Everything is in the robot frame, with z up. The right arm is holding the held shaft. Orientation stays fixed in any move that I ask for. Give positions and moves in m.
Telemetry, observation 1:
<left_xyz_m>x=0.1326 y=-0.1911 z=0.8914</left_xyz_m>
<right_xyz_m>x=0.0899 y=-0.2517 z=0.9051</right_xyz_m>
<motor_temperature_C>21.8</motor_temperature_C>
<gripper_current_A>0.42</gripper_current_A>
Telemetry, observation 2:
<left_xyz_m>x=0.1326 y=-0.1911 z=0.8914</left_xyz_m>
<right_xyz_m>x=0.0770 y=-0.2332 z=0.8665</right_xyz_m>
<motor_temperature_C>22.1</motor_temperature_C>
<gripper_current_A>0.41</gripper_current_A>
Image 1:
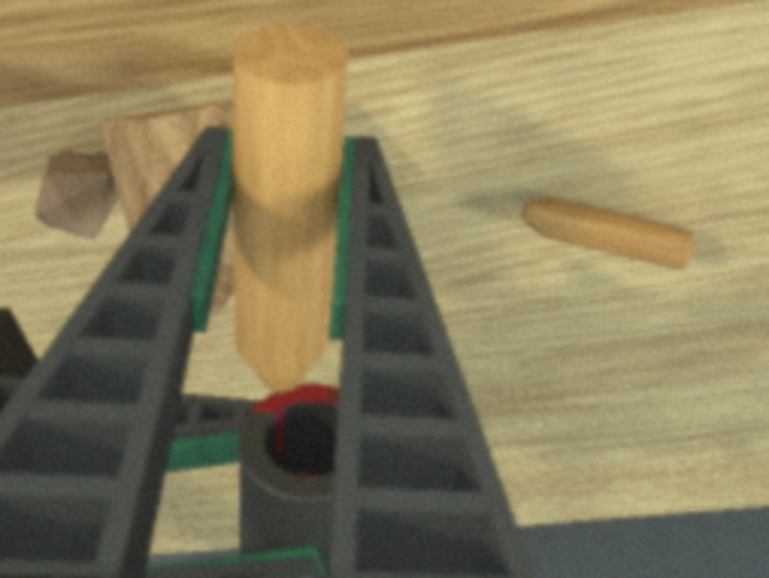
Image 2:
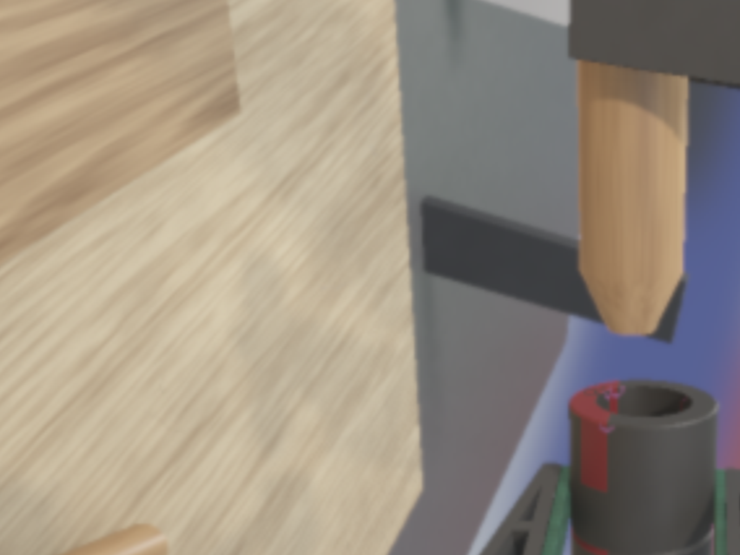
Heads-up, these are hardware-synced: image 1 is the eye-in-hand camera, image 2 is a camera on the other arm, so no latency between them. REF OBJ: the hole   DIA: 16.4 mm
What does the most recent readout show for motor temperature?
22.1 C
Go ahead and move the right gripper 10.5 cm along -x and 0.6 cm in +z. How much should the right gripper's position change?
x=-0.1050 y=0.0000 z=0.0060
